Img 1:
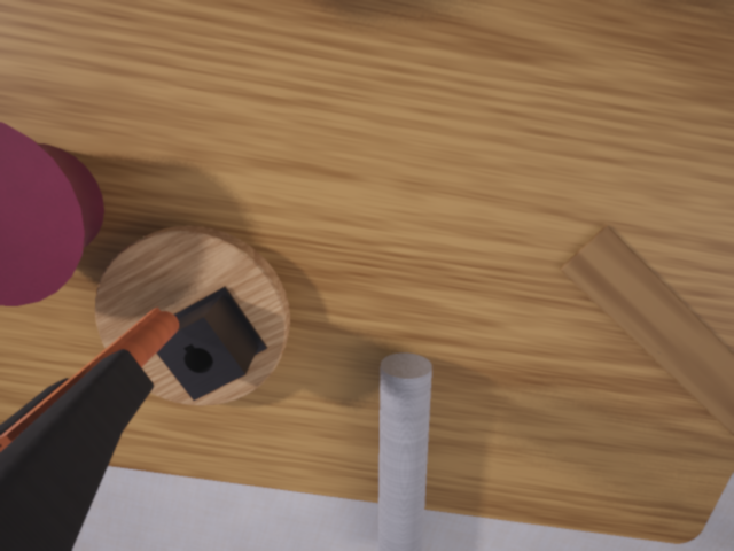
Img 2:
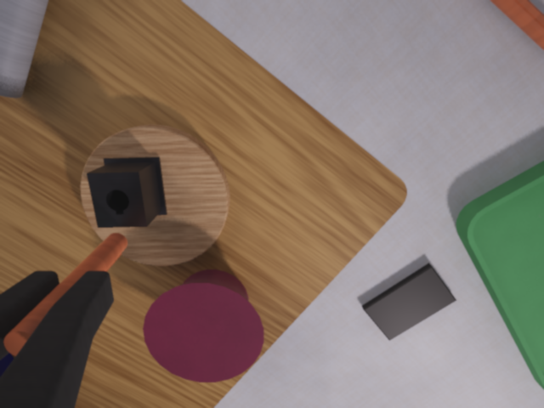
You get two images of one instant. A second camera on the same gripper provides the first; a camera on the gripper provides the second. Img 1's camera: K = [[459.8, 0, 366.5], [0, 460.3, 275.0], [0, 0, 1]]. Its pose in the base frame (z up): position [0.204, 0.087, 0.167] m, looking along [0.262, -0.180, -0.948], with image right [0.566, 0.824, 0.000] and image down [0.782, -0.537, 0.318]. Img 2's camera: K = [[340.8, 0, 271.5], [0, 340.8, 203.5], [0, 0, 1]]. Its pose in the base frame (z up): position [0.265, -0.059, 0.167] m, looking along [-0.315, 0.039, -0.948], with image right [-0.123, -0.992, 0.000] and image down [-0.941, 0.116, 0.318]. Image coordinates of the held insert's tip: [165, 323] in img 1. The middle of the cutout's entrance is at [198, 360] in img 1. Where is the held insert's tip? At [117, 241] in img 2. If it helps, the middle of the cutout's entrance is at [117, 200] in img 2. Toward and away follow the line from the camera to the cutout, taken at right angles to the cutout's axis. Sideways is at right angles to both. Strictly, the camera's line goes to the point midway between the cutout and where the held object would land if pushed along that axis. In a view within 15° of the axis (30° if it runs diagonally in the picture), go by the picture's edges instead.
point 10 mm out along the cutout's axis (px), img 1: [186, 377]
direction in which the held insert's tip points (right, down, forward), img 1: [0.03, -0.32, 0.95]
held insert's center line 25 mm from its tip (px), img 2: [86, 275]
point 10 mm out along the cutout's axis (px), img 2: [105, 209]
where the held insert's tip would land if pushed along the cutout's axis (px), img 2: [121, 237]
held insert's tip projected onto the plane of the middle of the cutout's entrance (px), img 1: [170, 317]

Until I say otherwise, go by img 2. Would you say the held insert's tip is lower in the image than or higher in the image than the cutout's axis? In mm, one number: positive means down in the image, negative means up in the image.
11.7

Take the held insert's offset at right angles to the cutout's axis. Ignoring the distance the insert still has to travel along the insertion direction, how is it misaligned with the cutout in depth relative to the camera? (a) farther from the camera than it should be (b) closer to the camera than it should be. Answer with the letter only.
a

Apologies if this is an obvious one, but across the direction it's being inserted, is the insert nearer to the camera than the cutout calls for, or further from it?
further

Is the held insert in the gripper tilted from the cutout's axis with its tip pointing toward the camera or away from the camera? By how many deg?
1 degree away

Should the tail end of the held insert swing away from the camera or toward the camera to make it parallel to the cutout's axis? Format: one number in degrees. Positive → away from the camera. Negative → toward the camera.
1

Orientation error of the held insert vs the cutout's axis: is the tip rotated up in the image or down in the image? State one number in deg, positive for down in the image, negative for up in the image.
-1
